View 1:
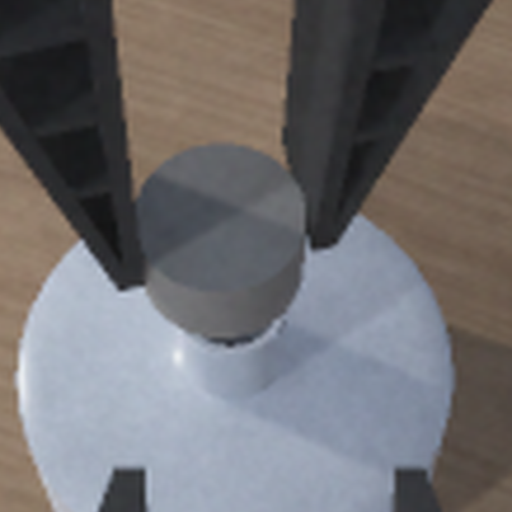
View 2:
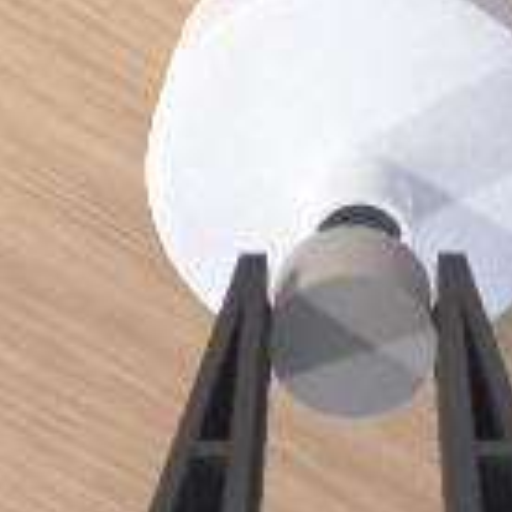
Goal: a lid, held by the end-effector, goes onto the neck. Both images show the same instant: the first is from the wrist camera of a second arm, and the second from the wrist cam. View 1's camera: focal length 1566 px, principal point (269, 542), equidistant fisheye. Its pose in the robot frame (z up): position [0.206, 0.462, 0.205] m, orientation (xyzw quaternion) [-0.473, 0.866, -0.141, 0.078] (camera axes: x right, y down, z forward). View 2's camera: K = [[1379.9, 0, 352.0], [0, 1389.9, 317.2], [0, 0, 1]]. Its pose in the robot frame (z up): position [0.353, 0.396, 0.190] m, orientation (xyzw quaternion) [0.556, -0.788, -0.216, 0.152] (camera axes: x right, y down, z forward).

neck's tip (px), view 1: (231, 304)
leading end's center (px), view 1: (222, 266)
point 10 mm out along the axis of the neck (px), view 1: (229, 263)
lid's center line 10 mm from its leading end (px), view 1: (220, 221)
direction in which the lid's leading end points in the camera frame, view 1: [0.00, 0.31, 0.95]
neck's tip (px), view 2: (359, 245)
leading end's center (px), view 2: (352, 295)
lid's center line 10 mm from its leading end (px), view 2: (352, 342)
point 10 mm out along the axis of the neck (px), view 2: (360, 285)
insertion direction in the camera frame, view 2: [0.00, -0.51, 0.86]
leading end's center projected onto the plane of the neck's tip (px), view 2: (352, 250)
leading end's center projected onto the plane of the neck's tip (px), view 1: (225, 311)

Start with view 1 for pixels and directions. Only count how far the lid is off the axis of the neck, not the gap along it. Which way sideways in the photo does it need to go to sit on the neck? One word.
right

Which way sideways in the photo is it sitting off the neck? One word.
left

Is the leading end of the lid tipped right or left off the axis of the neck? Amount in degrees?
0°
